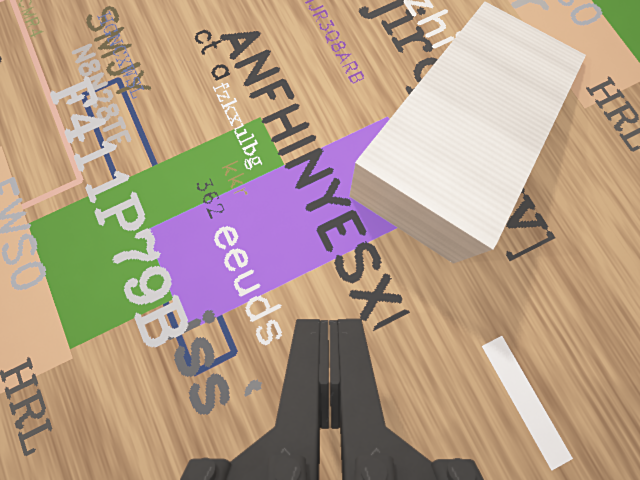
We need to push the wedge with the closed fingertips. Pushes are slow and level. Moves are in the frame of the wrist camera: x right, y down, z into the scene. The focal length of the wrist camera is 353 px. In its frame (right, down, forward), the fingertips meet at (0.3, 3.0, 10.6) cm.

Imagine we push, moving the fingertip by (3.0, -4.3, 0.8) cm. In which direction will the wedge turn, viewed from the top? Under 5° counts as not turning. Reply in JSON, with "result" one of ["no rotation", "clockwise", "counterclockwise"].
{"result": "no rotation"}
